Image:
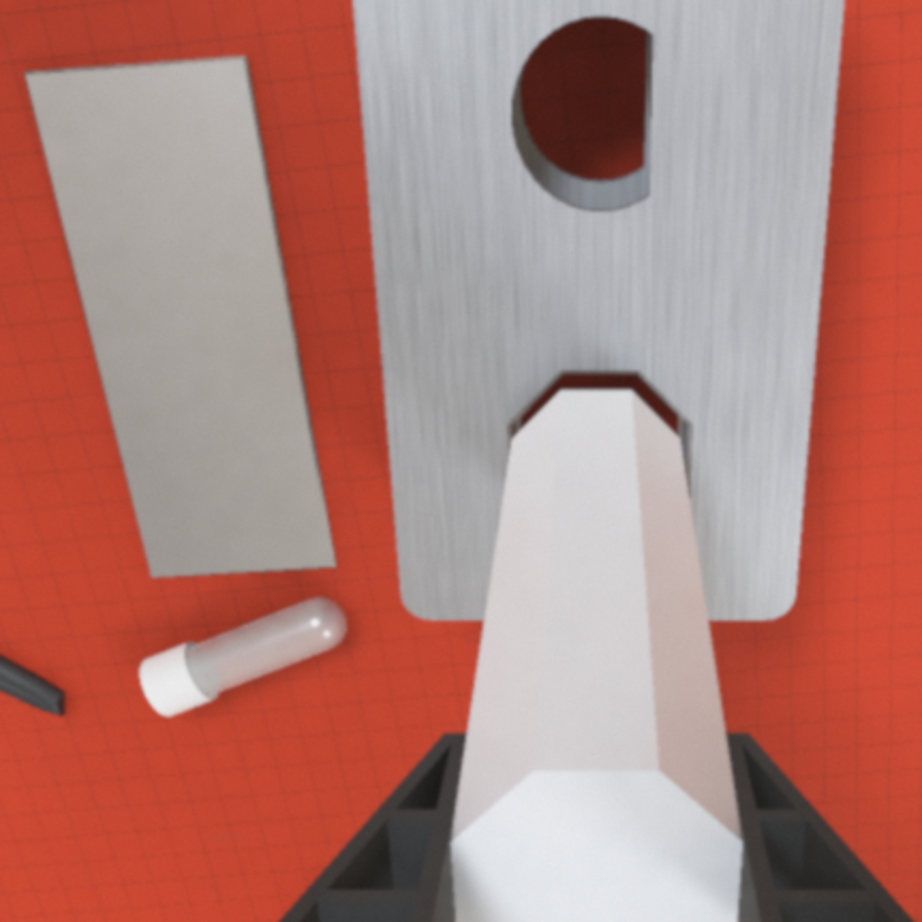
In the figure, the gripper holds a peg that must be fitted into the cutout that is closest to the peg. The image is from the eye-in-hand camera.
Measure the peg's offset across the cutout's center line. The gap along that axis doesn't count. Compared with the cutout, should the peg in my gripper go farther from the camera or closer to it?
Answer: It should go farther from the camera.
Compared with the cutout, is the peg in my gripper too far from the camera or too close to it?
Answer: It's too close to the camera.
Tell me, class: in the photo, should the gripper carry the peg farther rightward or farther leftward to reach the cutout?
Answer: It should carry it farther rightward.
